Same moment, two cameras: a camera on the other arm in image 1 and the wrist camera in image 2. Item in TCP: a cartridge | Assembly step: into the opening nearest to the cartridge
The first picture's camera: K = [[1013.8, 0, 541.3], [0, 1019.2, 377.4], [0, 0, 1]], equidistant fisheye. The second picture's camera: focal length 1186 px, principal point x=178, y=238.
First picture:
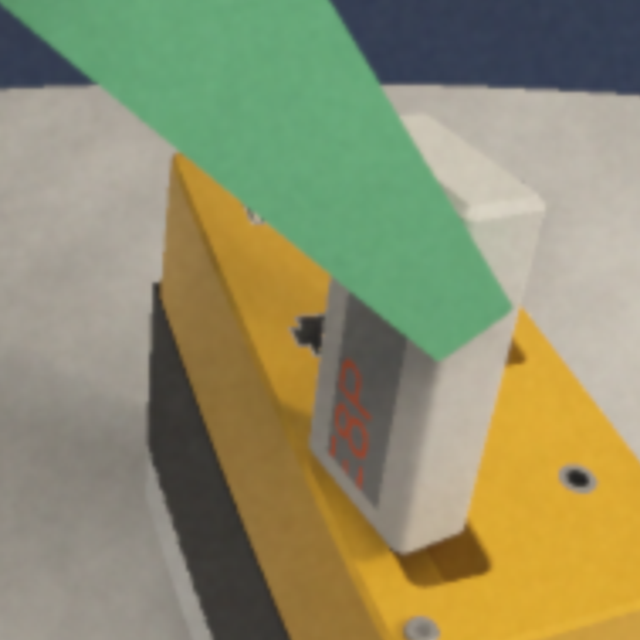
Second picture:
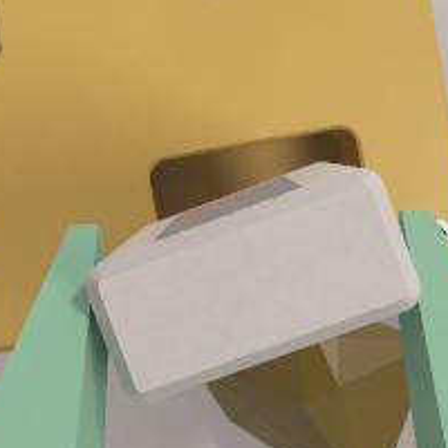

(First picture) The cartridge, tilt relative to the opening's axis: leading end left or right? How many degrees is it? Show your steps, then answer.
Leading end at x=383, y=490
50 mm back along its center line: x=433, y=221
If it were straight, that would be at x=448, y=233
The difference has a component of 17.9 px left
At about 7.33 px/mm, that's 17.9 / 7.33 = 2.4 mm
Its rear end leans asin(2.4 / 50) = 3° that way, so its leading end points right
Final answer: 3° right
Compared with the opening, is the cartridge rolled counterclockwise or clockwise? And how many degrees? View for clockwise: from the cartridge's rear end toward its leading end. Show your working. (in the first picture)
Across its leading end, its midline runs from x=355, y=500 to x=410, y=481
Matched to the opening, that would run from x=352, y=496 to x=413, y=485
So it's rolled about 10° counterclockwise
Final answer: 10° counterclockwise
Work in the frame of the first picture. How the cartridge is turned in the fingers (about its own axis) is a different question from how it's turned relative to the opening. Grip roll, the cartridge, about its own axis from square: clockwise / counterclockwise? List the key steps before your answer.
Across its leading end, its midline runs from x=355, y=500 to x=410, y=481
Square in the fingers, that would run from x=351, y=493 to x=414, y=488
So it's rolled about 18° counterclockwise
Final answer: Counterclockwise
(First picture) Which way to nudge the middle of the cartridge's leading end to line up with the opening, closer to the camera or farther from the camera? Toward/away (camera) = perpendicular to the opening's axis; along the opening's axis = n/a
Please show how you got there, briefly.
Leading end at x=383, y=490, opening at x=417, y=510
Gap along the axis ≈ 3.2 mm
Pushed straight in, it lands at x=380, y=504
Its miss has a component of 3.3 px closer to the camera
Scale that way ≈ 4.27 px/mm
Offset = 3.3 / 4.27 = 0.8 mm
Final answer: Farther
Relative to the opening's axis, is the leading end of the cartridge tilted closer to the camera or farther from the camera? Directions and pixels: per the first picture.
Closer
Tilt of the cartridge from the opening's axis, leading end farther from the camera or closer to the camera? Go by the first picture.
Closer
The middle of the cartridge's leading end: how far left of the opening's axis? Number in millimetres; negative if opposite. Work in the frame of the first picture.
+6.3
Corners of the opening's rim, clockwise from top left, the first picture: x=344, y=454, x=421, y=442, x=496, y=569, x=413, y=588
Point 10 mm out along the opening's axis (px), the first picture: x=429, y=468
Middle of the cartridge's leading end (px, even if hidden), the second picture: x=248, y=239
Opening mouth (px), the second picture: x=259, y=195
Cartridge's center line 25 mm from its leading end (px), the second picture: x=249, y=255
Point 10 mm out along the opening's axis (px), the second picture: x=265, y=196
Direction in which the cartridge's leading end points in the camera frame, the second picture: [0.05, -0.07, 1.00]
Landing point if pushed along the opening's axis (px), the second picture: x=247, y=238
